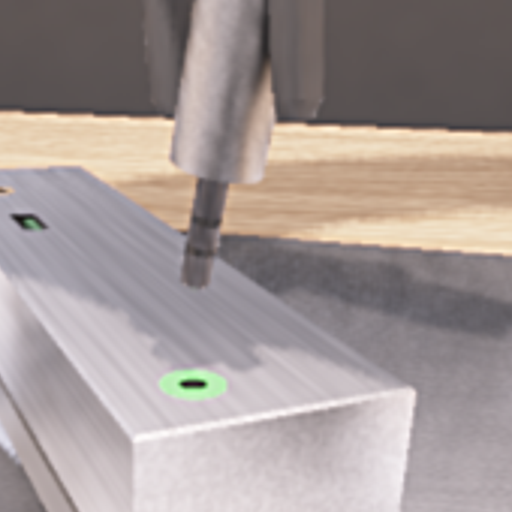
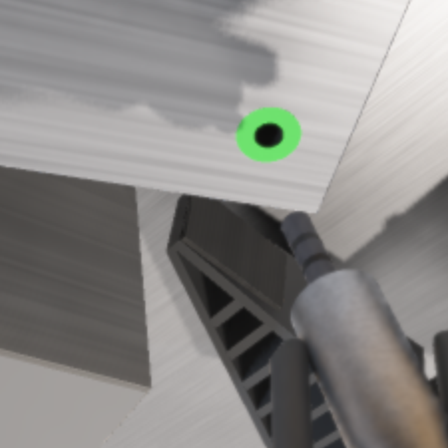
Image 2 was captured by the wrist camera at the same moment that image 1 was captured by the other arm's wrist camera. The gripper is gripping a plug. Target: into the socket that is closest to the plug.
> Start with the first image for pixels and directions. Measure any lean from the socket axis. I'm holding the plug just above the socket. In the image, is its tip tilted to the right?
No
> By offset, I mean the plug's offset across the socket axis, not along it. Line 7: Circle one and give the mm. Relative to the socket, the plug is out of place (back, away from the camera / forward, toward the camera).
Forward, toward the camera, 1.8 mm
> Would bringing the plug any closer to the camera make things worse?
Yes
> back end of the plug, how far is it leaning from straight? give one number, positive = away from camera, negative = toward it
-6°
